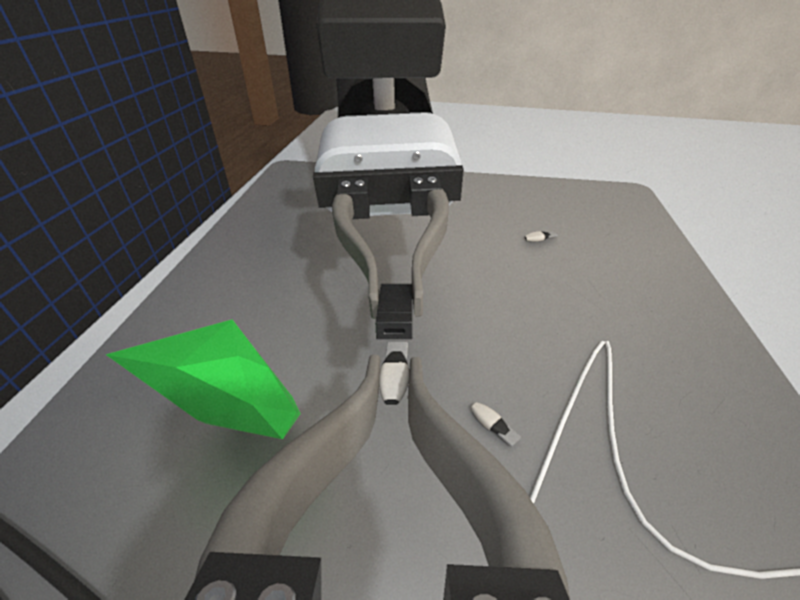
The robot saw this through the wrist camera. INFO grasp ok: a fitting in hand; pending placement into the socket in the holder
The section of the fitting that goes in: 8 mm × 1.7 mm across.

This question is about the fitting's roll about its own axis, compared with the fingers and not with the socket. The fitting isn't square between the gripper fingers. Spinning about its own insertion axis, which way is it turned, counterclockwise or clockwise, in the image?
counterclockwise

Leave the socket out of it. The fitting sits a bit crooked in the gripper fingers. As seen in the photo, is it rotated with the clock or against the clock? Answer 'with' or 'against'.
against

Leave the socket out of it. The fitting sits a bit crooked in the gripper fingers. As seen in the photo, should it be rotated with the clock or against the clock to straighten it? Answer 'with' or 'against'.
with

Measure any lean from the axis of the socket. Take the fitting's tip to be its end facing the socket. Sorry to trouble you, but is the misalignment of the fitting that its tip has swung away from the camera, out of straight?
No

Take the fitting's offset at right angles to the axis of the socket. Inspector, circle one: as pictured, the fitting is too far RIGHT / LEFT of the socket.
Right

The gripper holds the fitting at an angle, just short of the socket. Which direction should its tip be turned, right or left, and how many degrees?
Left, 2 degrees
